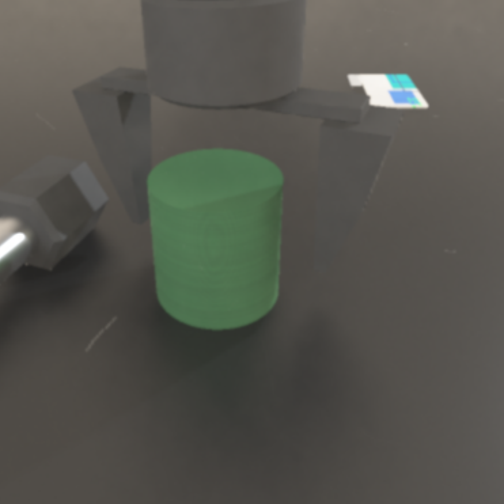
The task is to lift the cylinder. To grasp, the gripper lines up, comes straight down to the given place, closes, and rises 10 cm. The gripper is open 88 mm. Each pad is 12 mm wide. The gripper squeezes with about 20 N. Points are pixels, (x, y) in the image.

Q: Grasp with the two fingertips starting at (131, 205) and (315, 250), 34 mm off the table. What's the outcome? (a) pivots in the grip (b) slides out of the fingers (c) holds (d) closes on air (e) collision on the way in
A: c
